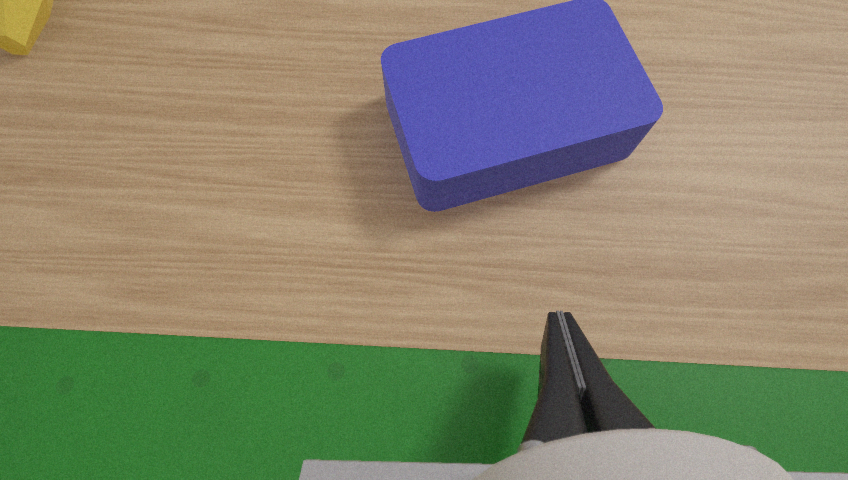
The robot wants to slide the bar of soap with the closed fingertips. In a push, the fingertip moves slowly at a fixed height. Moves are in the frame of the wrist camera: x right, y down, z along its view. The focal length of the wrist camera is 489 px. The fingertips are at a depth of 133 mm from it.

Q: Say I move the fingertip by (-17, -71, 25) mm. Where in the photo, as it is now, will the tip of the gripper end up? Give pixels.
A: (482, 94)

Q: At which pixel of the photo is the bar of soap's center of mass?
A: (512, 103)

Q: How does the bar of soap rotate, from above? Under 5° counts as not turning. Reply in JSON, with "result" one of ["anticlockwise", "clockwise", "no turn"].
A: {"result": "clockwise"}
